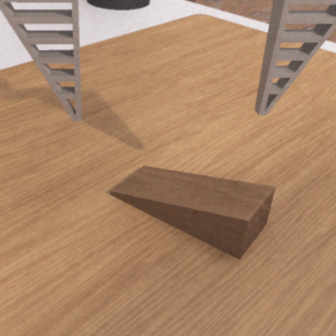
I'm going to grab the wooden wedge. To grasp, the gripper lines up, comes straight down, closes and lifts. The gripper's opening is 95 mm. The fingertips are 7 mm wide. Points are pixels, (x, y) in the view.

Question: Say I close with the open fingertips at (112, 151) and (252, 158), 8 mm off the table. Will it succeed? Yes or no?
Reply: No
